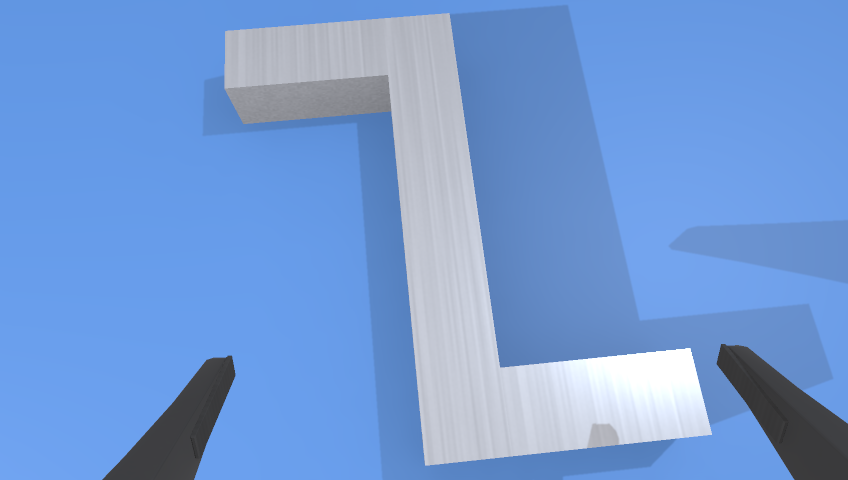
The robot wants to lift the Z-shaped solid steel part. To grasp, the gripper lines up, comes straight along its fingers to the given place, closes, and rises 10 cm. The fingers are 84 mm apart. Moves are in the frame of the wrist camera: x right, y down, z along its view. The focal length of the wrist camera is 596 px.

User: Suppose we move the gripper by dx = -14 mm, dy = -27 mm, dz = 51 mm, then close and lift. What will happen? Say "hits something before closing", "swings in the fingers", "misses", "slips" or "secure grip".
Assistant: secure grip
